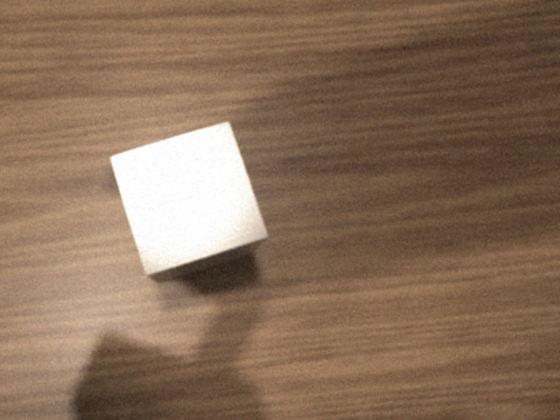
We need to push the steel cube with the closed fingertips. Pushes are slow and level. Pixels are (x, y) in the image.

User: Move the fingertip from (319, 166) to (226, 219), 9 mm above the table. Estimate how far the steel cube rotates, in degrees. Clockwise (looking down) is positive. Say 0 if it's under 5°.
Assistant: 16
